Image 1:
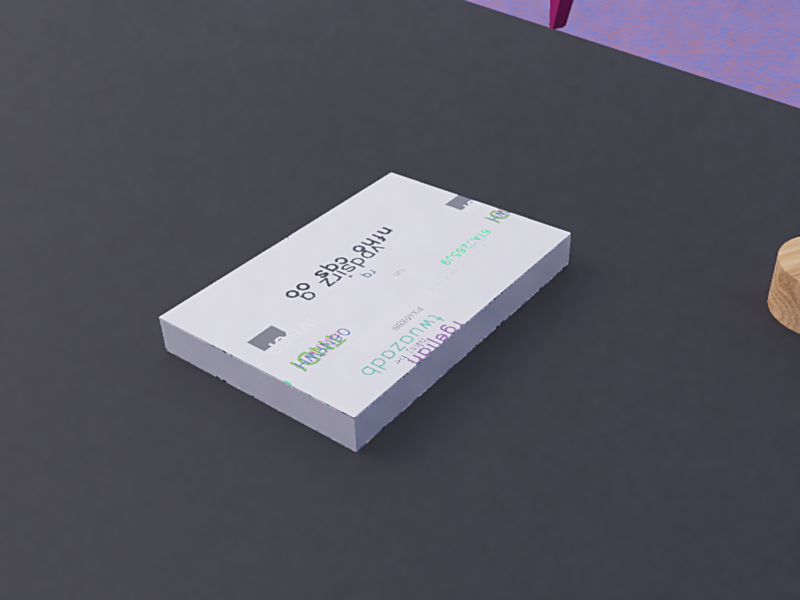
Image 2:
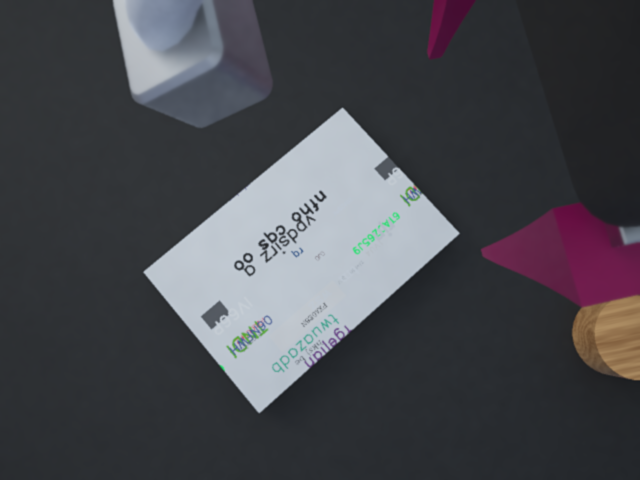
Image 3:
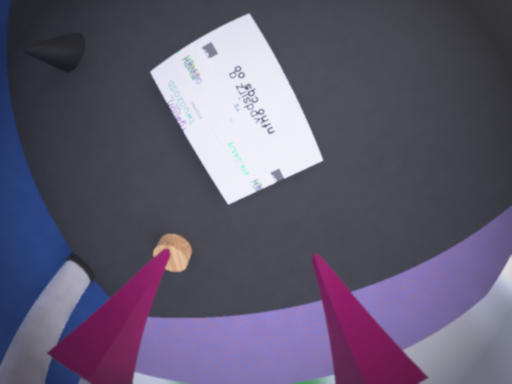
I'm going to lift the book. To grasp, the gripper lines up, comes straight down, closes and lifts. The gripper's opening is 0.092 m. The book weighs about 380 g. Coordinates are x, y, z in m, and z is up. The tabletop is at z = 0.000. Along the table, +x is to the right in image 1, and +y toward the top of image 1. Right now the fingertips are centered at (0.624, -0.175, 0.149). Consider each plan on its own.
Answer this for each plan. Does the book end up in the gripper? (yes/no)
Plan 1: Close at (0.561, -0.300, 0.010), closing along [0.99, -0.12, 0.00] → no
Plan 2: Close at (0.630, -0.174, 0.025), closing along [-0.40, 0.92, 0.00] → no
